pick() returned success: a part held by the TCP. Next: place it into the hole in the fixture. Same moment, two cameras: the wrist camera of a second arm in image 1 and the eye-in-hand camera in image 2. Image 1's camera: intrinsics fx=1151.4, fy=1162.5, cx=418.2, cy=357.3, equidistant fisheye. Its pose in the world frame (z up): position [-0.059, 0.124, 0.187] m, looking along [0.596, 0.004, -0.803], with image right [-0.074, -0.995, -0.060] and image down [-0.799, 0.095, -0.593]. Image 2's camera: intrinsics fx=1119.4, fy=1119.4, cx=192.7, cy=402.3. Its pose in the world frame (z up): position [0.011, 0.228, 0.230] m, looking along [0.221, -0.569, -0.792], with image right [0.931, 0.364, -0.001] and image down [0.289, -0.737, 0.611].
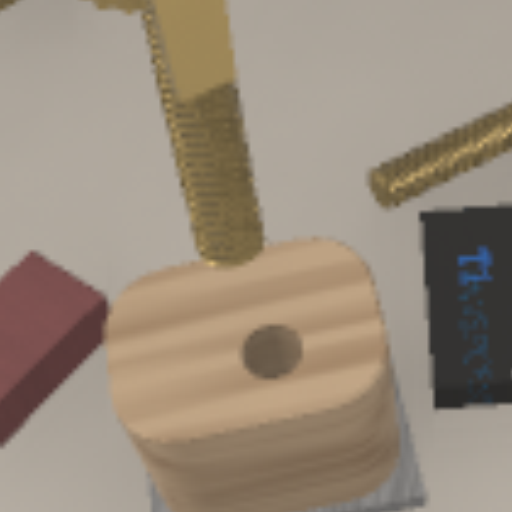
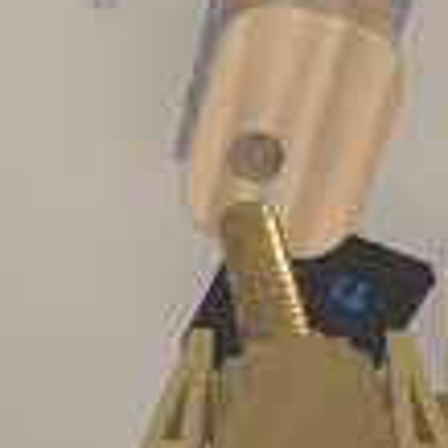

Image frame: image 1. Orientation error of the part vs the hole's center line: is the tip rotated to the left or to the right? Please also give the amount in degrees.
Left, 2.6 deg
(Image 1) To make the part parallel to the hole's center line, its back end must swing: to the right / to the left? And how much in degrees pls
Left, 2.6 deg
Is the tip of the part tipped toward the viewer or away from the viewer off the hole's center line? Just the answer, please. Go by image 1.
Toward
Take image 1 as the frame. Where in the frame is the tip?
x=231, y=246
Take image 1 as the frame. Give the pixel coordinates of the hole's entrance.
x=271, y=351
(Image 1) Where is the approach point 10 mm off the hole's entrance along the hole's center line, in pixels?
x=262, y=316
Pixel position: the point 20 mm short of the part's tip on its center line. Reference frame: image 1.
x=207, y=131
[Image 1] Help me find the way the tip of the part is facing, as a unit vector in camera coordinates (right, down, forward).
[0.05, 0.68, 0.73]
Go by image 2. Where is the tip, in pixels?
x=248, y=223
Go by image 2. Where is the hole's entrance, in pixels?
x=256, y=157
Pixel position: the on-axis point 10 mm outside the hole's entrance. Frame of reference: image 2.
x=253, y=180
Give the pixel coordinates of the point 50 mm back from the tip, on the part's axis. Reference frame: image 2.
x=298, y=429
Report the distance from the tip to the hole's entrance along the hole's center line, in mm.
29 mm
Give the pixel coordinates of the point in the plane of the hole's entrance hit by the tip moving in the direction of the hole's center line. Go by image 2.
x=255, y=148
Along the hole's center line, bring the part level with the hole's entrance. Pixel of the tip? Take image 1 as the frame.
x=263, y=356
